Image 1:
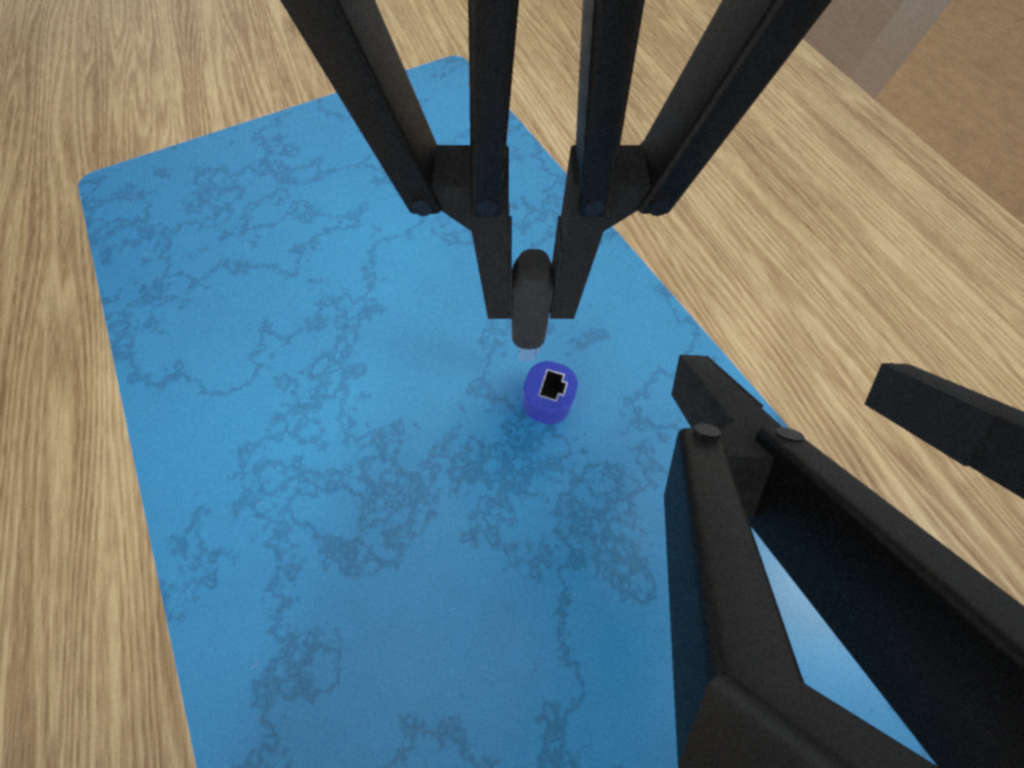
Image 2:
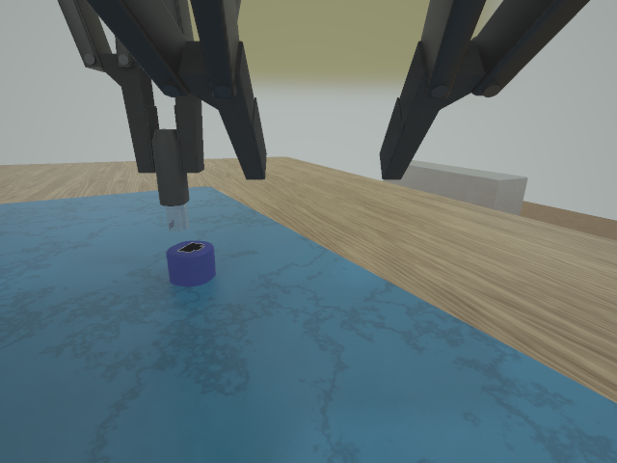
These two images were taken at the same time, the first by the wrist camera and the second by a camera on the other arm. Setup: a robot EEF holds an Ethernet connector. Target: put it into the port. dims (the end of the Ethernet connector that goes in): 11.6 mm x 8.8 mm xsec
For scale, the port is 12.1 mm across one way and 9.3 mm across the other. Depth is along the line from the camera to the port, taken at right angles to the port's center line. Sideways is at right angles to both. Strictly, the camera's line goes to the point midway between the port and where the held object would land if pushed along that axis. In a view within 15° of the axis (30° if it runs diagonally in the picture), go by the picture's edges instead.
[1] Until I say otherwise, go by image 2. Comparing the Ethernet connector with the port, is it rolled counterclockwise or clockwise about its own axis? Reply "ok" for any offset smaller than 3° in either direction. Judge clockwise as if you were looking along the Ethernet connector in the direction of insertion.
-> Counterclockwise
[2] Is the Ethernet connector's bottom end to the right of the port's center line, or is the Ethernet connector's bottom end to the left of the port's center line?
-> Left
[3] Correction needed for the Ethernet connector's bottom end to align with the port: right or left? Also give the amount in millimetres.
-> 5.5 mm right
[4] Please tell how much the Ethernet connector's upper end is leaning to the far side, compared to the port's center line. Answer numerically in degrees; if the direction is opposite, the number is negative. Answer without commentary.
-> 0
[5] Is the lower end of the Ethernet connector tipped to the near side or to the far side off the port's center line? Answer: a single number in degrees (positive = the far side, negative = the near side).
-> 0
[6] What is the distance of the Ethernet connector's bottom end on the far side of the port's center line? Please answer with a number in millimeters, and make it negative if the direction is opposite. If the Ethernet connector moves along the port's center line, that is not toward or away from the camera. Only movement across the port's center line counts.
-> 16.9
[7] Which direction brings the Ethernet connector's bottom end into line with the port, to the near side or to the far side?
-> Near side
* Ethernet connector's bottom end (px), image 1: (526, 348)
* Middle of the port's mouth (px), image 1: (551, 384)
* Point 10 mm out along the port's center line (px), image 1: (553, 374)
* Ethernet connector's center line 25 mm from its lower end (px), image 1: (529, 316)
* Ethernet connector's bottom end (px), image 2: (178, 228)
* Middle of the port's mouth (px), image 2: (191, 247)
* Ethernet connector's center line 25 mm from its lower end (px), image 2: (173, 184)
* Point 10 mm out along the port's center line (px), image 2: (189, 229)
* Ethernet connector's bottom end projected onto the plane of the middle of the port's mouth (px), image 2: (179, 238)
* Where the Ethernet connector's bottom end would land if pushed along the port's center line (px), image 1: (526, 355)
